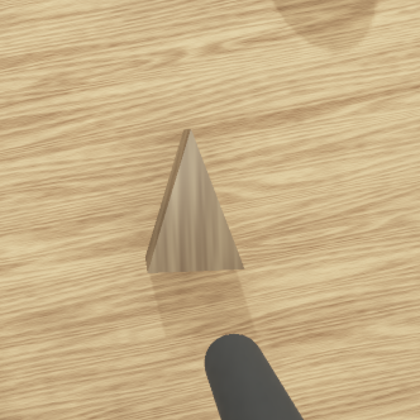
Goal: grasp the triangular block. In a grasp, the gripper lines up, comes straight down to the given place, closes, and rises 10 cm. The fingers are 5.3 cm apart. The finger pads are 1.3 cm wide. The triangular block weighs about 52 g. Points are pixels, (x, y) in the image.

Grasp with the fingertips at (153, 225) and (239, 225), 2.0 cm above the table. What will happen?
It's held firmly, and lifts cleanly.
